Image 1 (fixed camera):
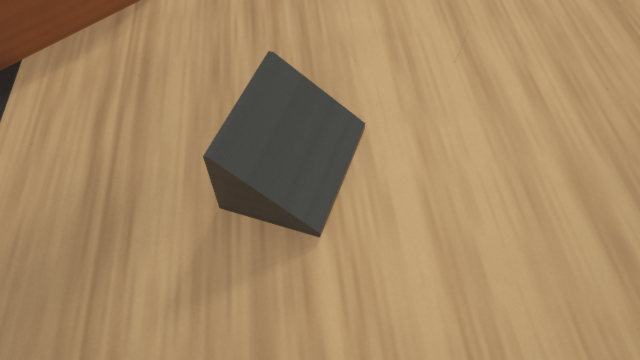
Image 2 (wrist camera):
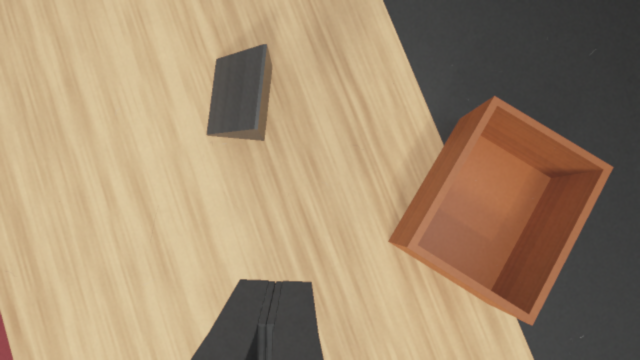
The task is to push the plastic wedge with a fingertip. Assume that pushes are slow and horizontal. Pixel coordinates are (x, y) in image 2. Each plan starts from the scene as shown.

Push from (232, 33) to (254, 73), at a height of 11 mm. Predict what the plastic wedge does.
It slides, and turns clockwise by about 20° (seen from above).

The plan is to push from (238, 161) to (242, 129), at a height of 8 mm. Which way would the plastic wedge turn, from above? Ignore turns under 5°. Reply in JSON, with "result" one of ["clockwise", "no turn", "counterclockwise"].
{"result": "no turn"}

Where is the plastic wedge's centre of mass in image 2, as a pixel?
(245, 95)

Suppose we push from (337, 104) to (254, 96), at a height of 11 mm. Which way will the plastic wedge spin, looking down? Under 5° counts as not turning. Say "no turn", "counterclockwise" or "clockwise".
no turn

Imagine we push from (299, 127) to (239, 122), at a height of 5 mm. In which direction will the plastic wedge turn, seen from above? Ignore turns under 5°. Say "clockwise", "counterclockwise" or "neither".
clockwise

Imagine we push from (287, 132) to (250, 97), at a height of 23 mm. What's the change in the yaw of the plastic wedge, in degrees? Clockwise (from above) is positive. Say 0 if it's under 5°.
12

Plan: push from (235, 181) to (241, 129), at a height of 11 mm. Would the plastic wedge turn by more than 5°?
No

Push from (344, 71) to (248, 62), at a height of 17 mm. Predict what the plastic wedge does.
It slides, and turns counterclockwise by about 35° (seen from above).
